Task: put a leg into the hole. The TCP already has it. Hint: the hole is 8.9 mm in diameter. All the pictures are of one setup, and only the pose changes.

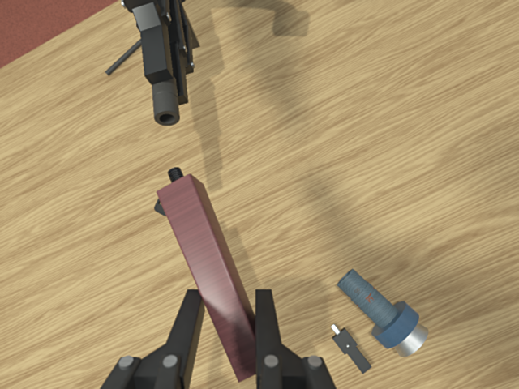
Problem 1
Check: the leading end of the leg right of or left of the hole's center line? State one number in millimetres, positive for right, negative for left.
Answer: 1.1
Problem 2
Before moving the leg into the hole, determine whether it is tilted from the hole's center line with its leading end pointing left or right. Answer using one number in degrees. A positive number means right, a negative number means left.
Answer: -15
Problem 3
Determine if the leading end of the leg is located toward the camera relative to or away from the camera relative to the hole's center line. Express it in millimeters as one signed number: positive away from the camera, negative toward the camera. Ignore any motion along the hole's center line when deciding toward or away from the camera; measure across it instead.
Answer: 6.7
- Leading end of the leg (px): (174, 170)
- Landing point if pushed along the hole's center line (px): (169, 125)
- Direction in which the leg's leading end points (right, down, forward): [-0.42, -0.85, 0.31]

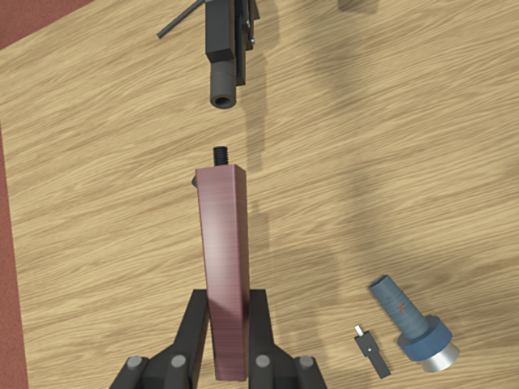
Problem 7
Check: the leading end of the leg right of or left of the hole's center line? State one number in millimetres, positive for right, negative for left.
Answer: -1.4
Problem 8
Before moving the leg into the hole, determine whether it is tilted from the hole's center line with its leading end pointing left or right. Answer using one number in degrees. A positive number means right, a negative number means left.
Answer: -4
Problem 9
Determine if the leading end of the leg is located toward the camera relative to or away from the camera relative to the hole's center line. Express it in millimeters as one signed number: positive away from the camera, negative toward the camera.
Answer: -2.4
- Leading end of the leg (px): (220, 147)
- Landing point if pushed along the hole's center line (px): (220, 99)
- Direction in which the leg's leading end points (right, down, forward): [-0.07, -0.99, 0.10]

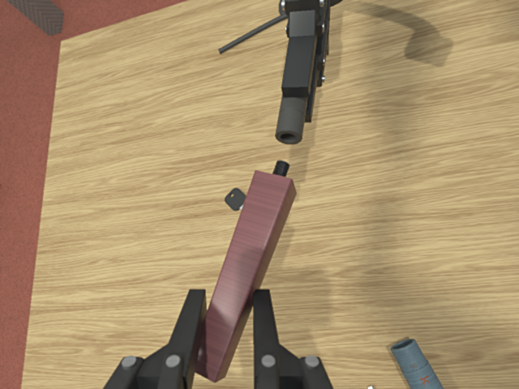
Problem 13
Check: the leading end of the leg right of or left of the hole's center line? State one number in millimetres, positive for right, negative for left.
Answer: -0.5
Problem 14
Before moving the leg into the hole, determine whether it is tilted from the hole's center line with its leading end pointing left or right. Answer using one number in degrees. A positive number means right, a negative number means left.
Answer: 10
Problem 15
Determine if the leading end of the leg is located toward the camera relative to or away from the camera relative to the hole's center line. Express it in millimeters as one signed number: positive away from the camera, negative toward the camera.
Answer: 9.9
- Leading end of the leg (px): (283, 163)
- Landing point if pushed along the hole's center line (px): (285, 147)
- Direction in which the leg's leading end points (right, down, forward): [0.34, -0.90, 0.26]

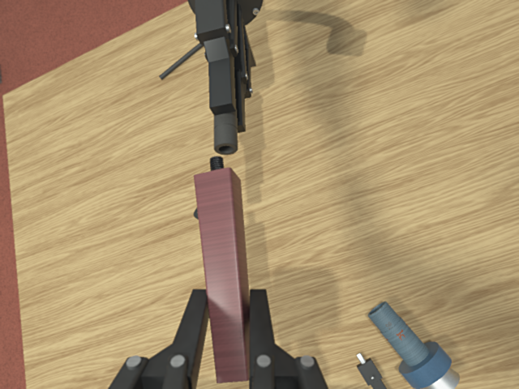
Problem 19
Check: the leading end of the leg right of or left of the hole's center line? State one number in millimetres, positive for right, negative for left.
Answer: -5.6
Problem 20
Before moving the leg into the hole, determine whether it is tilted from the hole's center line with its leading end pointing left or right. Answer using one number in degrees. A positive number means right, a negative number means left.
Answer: -4
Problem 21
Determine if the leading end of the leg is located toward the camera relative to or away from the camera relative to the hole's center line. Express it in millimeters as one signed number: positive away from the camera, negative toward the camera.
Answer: -7.4
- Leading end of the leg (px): (216, 158)
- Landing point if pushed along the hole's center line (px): (216, 142)
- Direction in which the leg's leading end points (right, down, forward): [-0.12, -0.94, 0.31]

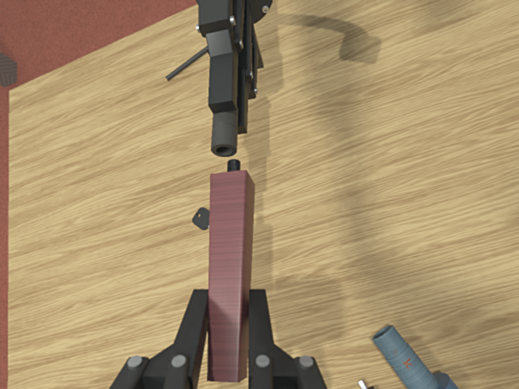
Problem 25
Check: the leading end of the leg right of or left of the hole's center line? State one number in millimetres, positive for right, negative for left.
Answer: 5.9
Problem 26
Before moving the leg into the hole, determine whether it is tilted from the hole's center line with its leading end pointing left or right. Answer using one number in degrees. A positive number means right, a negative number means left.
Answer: 0
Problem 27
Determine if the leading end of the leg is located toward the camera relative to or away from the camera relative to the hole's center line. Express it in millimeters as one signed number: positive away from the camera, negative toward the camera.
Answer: 10.0
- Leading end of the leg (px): (234, 162)
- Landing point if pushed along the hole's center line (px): (234, 160)
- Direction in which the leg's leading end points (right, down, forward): [0.00, -0.93, 0.38]

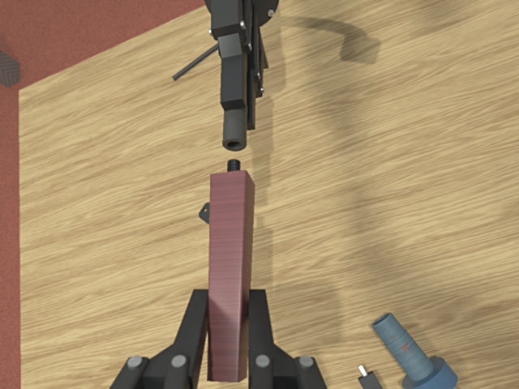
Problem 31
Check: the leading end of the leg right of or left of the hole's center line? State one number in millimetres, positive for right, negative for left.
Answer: 0.0
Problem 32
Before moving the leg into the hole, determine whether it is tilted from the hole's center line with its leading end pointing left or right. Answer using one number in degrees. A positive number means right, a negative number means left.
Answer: 0
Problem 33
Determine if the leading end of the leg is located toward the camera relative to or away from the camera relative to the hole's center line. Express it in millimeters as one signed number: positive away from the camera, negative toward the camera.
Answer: 0.0
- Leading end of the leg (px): (234, 162)
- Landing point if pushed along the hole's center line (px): (234, 145)
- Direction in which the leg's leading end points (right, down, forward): [0.00, -0.93, 0.38]

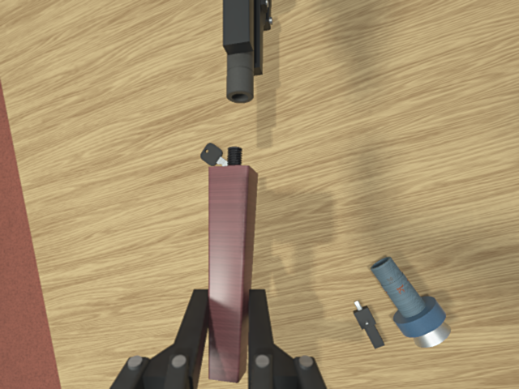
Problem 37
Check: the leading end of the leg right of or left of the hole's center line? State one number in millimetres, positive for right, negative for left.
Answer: -2.3
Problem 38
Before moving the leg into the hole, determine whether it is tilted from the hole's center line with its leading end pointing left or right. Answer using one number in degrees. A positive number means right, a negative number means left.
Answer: 1
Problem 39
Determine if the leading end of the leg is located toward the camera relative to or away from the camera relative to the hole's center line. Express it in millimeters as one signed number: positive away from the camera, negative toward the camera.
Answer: 0.5
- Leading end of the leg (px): (234, 148)
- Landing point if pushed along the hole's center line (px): (235, 97)
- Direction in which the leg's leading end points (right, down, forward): [0.02, -0.99, 0.13]

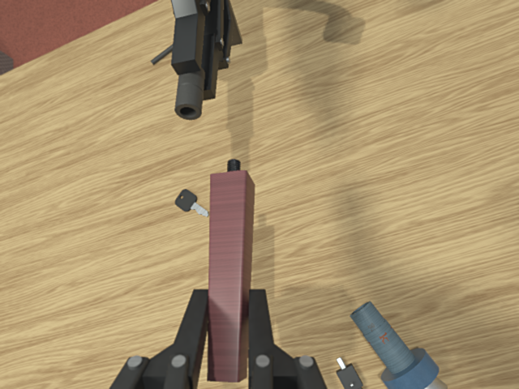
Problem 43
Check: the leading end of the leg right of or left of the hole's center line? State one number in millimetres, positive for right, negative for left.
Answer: 27.0
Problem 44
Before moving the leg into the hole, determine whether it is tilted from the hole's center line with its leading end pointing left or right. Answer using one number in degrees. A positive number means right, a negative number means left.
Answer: 0
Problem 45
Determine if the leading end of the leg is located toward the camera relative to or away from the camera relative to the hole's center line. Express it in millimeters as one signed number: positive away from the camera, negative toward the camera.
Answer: 15.7
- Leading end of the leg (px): (234, 162)
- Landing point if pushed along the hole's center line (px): (234, 133)
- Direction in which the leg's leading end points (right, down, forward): [0.00, -0.93, 0.38]
